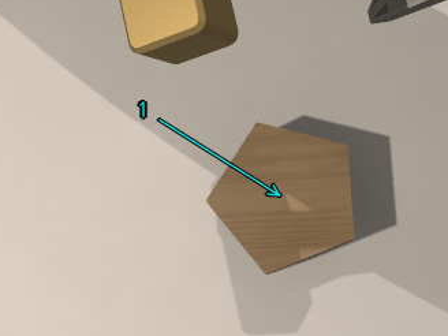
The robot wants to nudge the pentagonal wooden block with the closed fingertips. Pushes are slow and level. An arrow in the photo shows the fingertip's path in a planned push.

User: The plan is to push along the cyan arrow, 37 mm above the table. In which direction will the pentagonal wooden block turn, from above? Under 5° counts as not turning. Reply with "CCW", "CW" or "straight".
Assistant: straight
